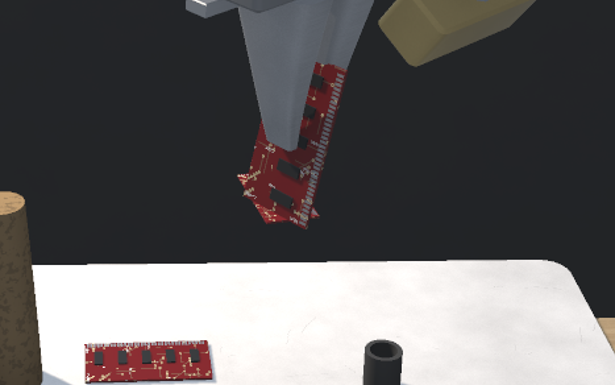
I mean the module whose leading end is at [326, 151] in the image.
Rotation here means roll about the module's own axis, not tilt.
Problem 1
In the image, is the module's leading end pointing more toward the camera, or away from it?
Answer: Toward

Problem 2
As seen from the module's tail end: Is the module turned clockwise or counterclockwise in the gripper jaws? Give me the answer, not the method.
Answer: Counterclockwise
